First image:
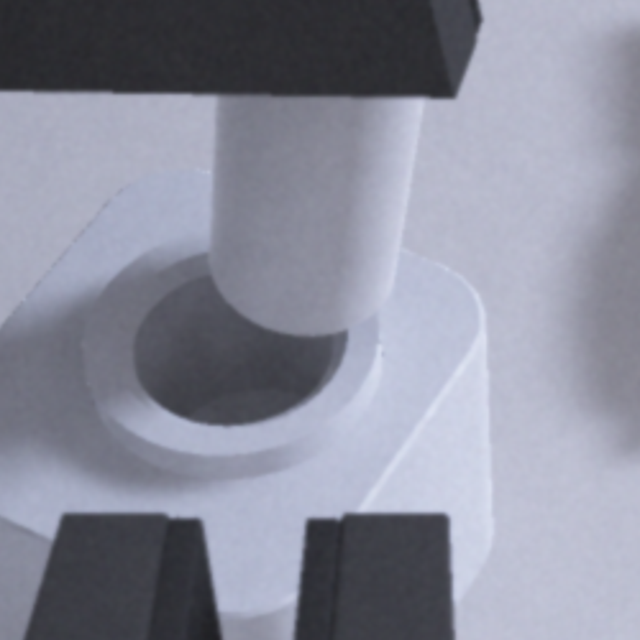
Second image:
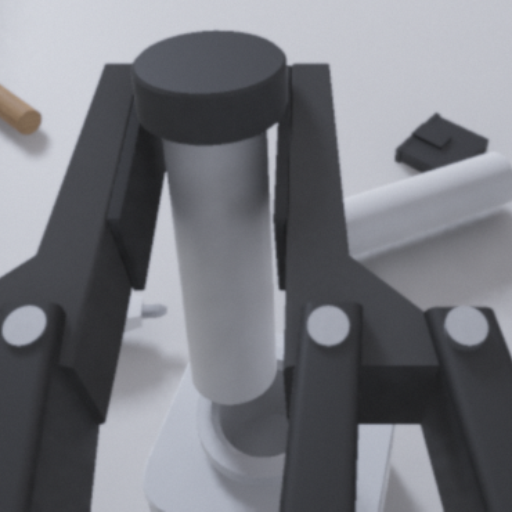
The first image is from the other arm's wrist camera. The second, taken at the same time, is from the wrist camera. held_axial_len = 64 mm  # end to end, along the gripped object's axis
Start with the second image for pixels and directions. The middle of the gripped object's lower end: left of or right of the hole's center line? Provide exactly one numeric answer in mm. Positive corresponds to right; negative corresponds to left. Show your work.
Tip at (234, 372), hole at (265, 407)
Gap along the axis ≈ 3.6 mm
Pushed straight in, it lands at (235, 382)
Its miss has a component of 27.2 px left
Scale that way ≈ 5.44 px/mm
Offset = 27.2 / 5.44 = 5.0 mm
Final answer: -5.0
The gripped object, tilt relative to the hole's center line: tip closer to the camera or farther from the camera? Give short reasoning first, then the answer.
Tip at (234, 372)
50 mm back along its center line: (216, 141)
If it were straight, that would be at (209, 177)
The difference has a component of 38.6 px farther from the camera
At about 4.59 px/mm, that's 38.6 / 4.59 = 8.4 mm
Its top leans asin(8.4 / 50) = 10° that way, so its tip points closer to the camera
Final answer: closer
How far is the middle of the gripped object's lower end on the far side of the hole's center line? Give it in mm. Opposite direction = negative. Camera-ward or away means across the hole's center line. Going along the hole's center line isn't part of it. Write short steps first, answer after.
The second image: tip at (234, 372), hole at (265, 407)
The first image: tip at (302, 267), hole at (231, 336)
Let g be the gap along the axis, d the offset away from the second image's camera, and s the offset to the right in the second image
s ≈ -5.0 mm
In the second image it looks 6.7 mm out along the axis: 0.49 g + 0.87 d + 0.03 s = 6.7
In the first image it looks 4.7 mm out along the axis: 0.65 g - 0.22 d - 0.73 s = 4.7
Solving: g = 3.6 mm, d = 5.8 mm
Final answer: 5.8
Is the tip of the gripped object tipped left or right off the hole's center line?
left
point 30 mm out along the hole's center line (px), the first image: (179, 72)
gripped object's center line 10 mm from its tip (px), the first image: (310, 189)
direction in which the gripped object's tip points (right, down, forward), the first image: [-0.17, 0.48, 0.86]
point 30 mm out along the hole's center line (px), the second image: (257, 307)
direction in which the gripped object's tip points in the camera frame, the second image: [0.00, 0.87, 0.49]
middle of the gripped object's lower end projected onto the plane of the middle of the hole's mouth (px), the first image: (306, 295)
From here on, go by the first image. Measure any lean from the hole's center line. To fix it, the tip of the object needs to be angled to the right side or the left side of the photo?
It needs to be angled to the right side.
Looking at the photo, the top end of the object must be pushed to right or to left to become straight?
left
